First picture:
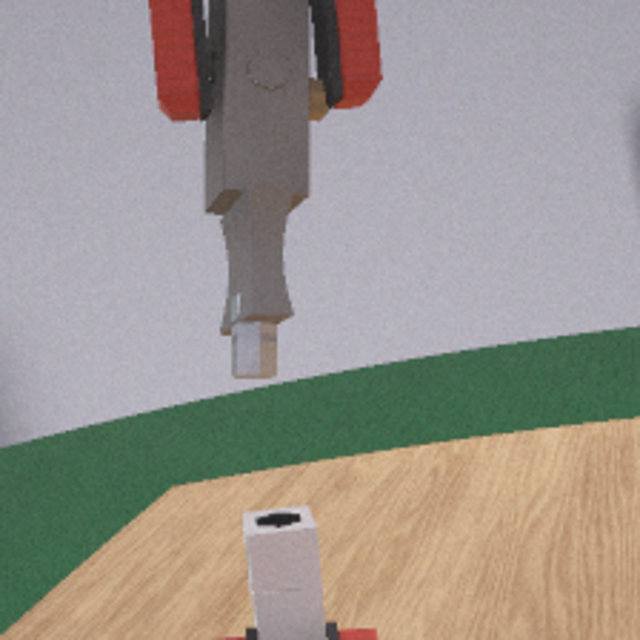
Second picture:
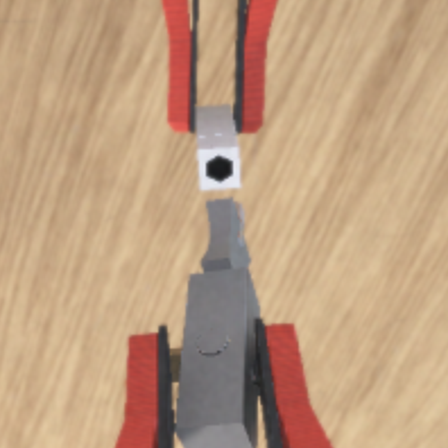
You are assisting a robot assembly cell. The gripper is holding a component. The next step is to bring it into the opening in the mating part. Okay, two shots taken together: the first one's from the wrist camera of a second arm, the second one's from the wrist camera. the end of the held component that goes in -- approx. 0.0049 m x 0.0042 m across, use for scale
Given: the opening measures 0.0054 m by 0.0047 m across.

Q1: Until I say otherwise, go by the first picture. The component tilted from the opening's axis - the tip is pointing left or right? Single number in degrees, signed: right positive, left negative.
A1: -5
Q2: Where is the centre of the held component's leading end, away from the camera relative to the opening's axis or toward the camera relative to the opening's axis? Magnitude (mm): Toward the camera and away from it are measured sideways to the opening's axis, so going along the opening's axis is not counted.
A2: Away, 0.5 mm
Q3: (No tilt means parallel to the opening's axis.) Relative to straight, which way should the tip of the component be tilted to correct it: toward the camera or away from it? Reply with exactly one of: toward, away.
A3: away
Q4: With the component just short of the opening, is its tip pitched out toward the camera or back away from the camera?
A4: Out toward the camera
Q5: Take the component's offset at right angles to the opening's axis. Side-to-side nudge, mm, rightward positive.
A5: 1.1 mm
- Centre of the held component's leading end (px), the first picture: [254, 377]
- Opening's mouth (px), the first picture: [278, 519]
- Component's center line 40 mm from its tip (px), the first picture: [257, 25]
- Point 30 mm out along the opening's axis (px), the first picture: [252, 238]
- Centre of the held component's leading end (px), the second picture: [230, 209]
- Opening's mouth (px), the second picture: [219, 168]
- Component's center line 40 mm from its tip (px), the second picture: [218, 410]
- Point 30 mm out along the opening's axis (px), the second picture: [229, 249]
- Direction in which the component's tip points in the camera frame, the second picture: [0.04, -0.83, 0.56]
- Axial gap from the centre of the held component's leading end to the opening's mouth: 15.6 mm
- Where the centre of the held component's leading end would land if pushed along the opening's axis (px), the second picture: [225, 171]
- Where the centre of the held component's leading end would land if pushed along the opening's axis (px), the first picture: [268, 519]
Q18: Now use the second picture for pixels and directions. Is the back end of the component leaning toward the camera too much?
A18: No
